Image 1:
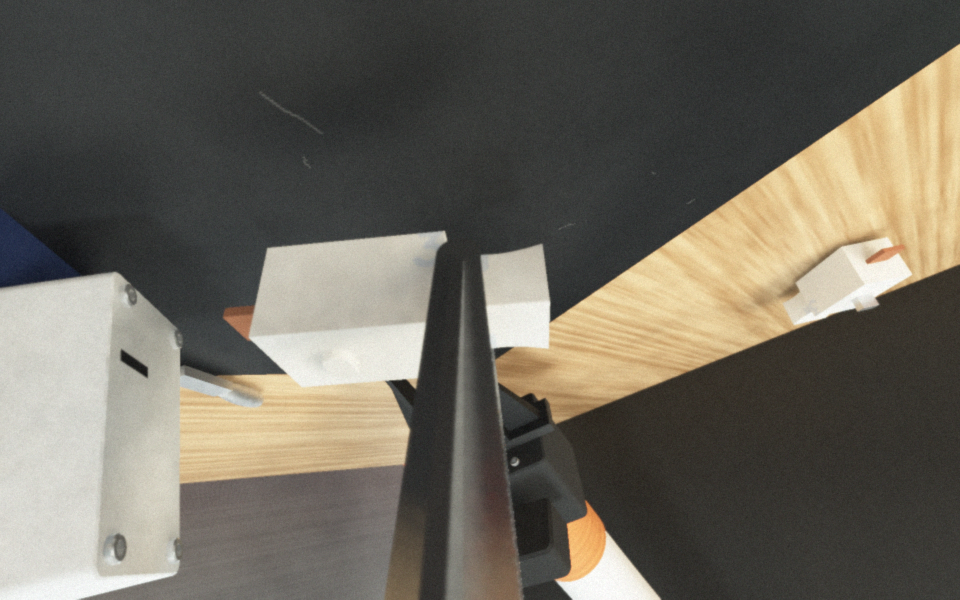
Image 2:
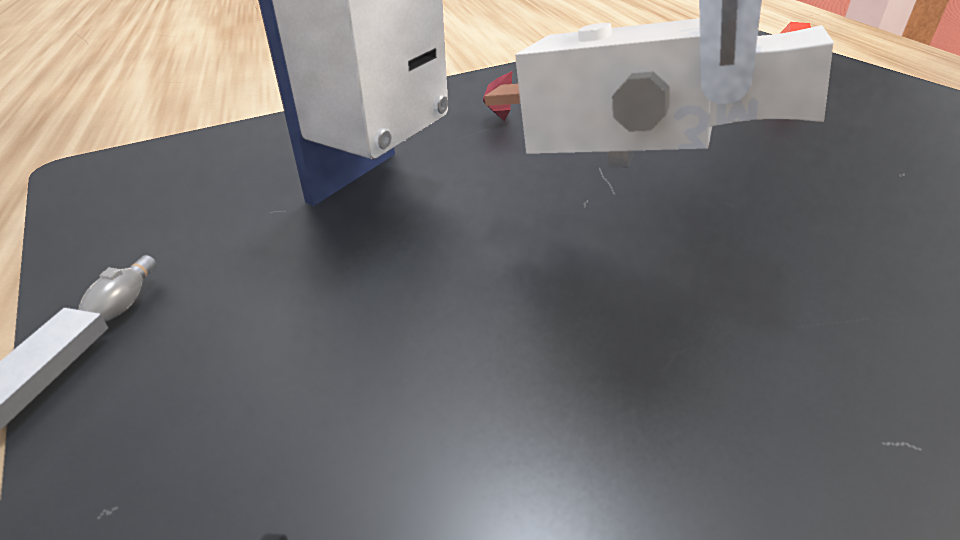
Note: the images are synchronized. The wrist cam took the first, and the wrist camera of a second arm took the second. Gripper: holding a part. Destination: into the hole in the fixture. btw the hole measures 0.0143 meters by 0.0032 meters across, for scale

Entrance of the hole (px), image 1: [134, 364]
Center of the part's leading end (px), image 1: [236, 325]
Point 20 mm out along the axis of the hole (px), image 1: [218, 349]
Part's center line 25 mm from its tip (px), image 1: [326, 317]
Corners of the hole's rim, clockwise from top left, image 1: [120, 348], [148, 367], [147, 378], [120, 360]
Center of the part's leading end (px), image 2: [493, 95]
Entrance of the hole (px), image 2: [422, 59]
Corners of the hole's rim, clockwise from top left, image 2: [407, 61], [436, 47], [436, 57], [408, 71]
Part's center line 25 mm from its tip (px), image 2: [578, 89]
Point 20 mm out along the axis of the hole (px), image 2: [479, 70]
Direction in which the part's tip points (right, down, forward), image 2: [-0.92, -0.05, 0.39]
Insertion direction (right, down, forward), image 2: [-0.85, -0.31, 0.43]
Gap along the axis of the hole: 24.8 mm
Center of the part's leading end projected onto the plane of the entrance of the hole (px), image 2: [424, 80]
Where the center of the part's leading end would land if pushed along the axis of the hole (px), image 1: [136, 341]
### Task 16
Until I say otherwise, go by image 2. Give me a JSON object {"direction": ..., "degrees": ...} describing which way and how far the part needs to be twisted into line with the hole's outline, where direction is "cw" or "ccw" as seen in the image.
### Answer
{"direction": "ccw", "degrees": 6}
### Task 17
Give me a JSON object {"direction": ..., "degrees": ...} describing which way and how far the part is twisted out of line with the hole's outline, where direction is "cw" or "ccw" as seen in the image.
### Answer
{"direction": "cw", "degrees": 6}
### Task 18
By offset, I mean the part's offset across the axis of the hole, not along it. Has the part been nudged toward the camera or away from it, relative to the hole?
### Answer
Away from it
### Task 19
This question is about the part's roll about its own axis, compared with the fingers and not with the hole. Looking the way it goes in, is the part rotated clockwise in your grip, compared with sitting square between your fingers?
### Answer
No
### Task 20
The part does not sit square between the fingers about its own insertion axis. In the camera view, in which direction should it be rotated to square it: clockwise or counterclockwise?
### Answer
Clockwise
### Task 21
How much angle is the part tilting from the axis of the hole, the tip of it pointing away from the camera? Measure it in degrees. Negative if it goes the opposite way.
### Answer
-6
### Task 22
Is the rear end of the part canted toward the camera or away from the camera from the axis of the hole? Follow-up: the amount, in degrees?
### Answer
6 degrees away
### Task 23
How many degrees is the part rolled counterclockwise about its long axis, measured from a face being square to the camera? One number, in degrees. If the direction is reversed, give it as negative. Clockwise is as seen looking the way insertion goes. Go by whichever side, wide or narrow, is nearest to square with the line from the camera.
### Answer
12
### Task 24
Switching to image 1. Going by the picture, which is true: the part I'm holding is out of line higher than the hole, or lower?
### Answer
higher
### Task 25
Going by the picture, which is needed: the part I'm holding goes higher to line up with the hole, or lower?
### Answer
lower
